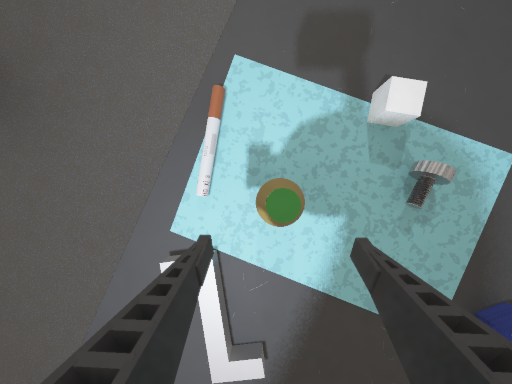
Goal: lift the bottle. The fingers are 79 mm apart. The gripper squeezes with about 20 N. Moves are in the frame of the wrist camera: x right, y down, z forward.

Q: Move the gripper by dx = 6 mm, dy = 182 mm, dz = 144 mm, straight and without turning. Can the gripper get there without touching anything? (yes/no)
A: no

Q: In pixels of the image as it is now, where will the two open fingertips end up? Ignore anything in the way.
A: (242, 345) and (300, 348)

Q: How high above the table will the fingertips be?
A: -2 mm

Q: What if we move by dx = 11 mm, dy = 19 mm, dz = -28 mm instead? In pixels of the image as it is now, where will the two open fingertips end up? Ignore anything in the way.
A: (221, 308) and (415, 315)

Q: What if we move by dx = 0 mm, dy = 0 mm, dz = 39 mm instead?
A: (224, 229) and (325, 231)
